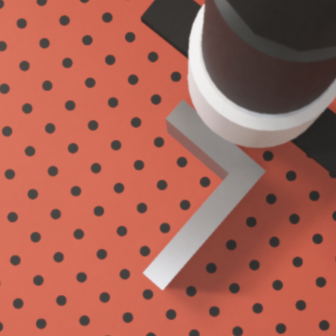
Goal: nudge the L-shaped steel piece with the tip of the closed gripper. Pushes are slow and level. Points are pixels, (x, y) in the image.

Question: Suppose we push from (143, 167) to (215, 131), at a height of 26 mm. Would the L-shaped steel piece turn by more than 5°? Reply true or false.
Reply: true
